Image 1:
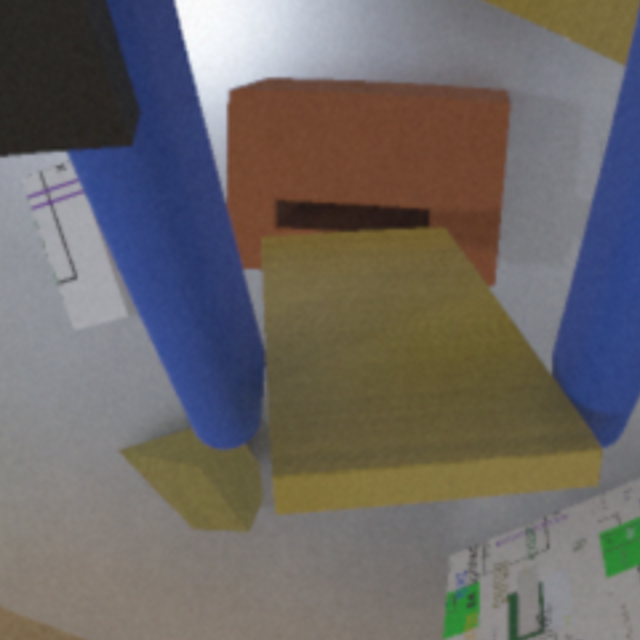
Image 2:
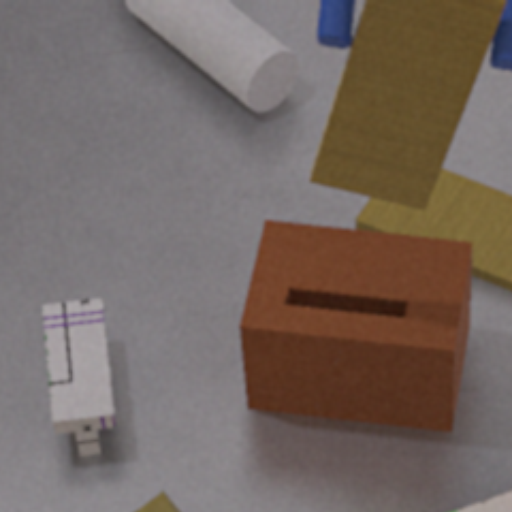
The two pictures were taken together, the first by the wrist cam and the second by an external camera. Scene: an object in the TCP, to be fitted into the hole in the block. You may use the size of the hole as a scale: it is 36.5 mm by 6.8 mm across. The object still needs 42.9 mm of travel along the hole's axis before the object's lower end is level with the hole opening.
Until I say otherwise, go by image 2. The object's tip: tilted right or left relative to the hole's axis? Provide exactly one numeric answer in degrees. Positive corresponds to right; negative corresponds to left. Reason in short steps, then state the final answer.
Tip at (368, 190)
50 mm back along its center line: (410, 72)
If it were straight, that would be at (365, 59)
The difference has a component of 44.4 px right
At about 3.73 px/mm, that's 44.4 / 3.73 = 11.9 mm
Its rear end leans asin(11.9 / 50) = 14° that way, so its tip points left
=> -14

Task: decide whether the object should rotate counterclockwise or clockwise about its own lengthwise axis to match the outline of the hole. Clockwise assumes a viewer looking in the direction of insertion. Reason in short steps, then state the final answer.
Across its tip, its midline runs from (309, 176) to (425, 204)
Matched to the hole, that would run from (310, 174) to (425, 207)
So it's rolled about 3° counterclockwise
=> Clockwise

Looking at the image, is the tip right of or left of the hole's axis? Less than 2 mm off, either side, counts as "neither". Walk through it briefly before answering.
Tip at (368, 190), hole at (346, 302)
Gap along the axis ≈ 42.9 mm
Pushed straight in, it lands at (370, 291)
Its miss has a component of 24.6 px right
Scale that way ≈ 3.31 px/mm
Offset = 24.6 / 3.31 = 7.4 mm
=> Right

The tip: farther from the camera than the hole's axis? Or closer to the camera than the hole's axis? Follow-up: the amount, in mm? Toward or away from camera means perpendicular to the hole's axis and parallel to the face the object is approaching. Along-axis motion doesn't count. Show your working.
Image 2: tip at (368, 190), hole at (346, 302)
Image 1: tip at (353, 243), hole at (351, 218)
Let g be the gap along the axis, d the offset away from image 2's camera, and s the offset to the right in image 2
s ≈ 7.4 mm
In image 2 it looks 31.4 mm out along the axis: 0.66 g + 0.75 d - 0.01 s = 31.4
In image 1 it looks 3.6 mm out along the axis: 0.26 g - 0.73 d - 0.63 s = 3.6
Solving: g = 43.1 mm, d = 4.0 mm
=> 4.0 mm farther

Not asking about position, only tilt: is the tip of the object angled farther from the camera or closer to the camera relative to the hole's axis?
Farther

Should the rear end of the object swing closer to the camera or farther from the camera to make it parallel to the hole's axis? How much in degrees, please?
4° farther

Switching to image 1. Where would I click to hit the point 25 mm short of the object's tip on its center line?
(370, 287)

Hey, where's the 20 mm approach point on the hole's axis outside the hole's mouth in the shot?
(337, 239)

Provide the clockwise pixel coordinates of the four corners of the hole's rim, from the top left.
(275, 200), (429, 209), (428, 237), (275, 228)

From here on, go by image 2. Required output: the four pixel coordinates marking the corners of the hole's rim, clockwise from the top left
(288, 287), (407, 300), (404, 317), (284, 303)

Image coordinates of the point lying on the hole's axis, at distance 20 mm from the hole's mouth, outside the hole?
(344, 256)

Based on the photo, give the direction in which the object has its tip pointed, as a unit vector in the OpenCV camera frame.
[-0.25, 0.47, 0.85]

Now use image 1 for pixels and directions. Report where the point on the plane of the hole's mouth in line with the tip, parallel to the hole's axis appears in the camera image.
(380, 197)
